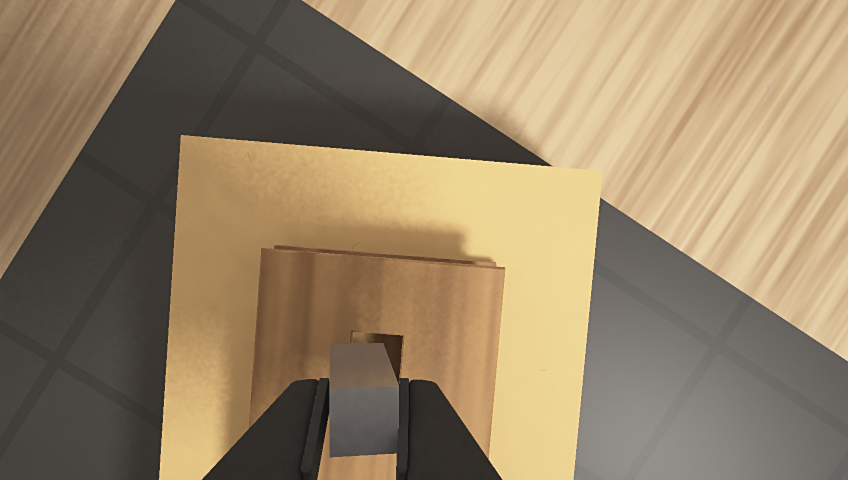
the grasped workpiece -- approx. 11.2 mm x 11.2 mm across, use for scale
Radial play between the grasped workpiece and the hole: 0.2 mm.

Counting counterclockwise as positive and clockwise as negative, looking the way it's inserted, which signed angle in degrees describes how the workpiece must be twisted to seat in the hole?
-4°

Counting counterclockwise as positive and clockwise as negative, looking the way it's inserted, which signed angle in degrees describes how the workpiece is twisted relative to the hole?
4°

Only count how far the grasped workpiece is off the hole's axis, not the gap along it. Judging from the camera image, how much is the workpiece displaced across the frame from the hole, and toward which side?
3.5 mm toward the left

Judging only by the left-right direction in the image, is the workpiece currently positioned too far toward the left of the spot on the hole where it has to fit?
Yes

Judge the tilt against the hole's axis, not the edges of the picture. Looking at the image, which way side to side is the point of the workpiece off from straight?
Left
